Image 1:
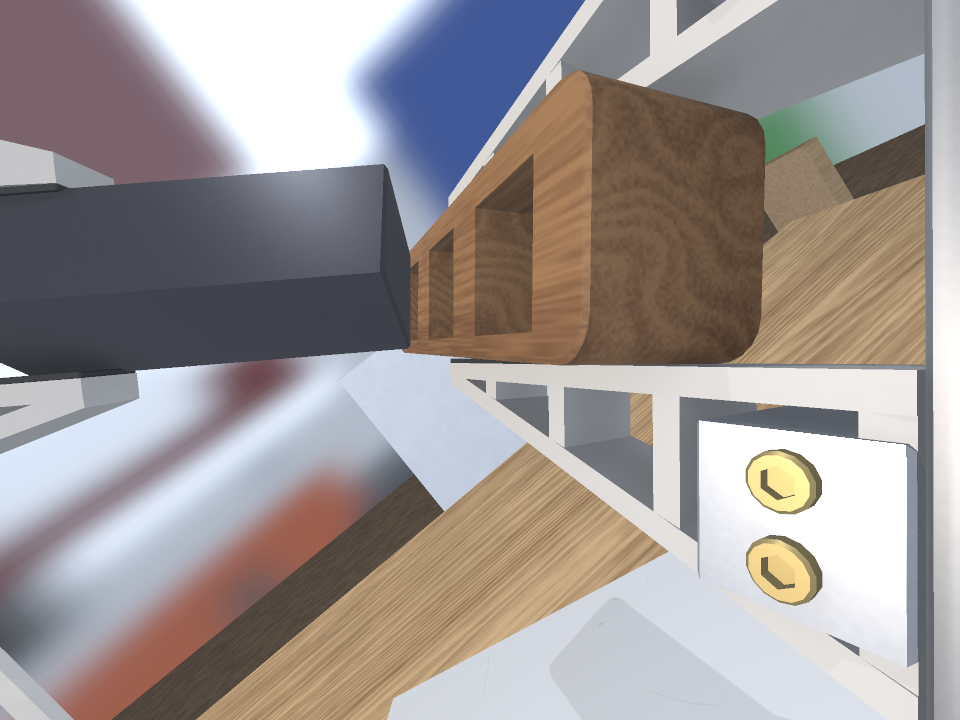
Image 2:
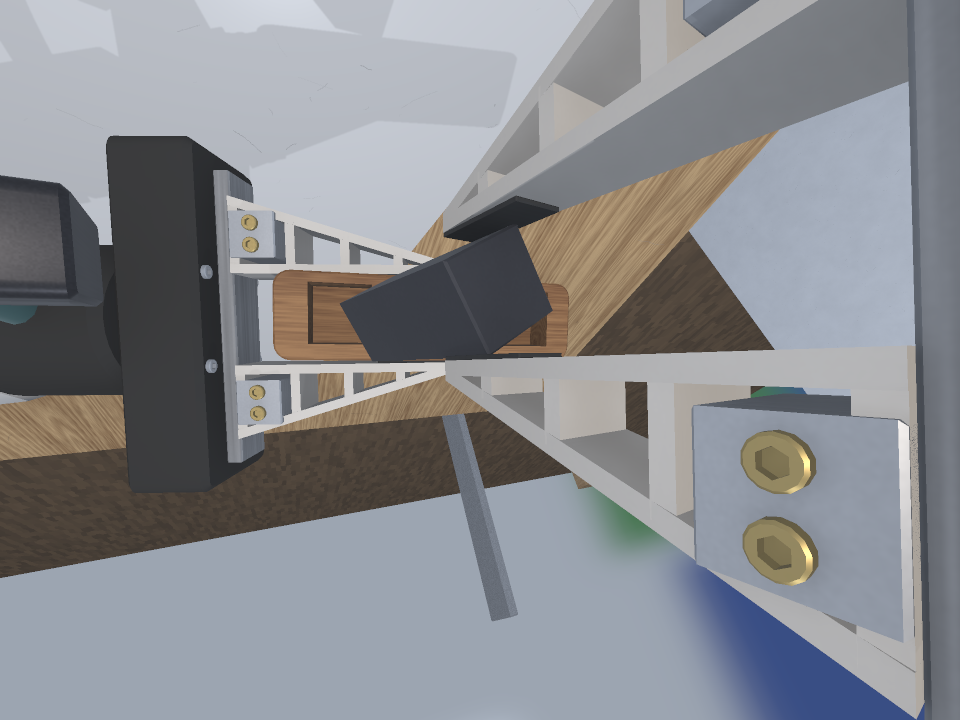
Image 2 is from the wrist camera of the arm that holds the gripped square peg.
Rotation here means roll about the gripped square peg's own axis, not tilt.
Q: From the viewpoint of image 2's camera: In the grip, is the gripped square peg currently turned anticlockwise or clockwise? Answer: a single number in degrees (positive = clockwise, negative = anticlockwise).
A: -30
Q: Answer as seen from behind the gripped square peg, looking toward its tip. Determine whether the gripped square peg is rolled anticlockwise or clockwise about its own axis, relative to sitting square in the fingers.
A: Anticlockwise
